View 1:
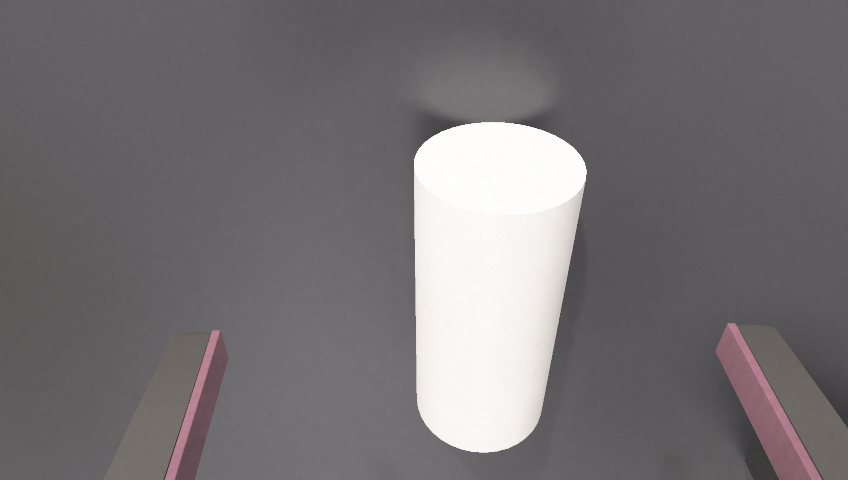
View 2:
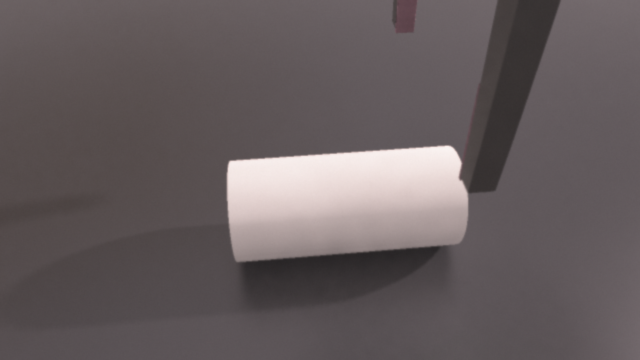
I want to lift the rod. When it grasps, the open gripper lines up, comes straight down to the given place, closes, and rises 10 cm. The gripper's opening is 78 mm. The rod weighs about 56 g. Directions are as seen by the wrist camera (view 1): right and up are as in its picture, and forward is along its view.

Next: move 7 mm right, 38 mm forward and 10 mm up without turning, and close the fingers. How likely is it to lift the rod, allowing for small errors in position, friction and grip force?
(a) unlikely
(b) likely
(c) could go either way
b

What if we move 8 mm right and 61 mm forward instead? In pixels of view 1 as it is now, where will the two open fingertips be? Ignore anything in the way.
(330, 304) and (638, 300)
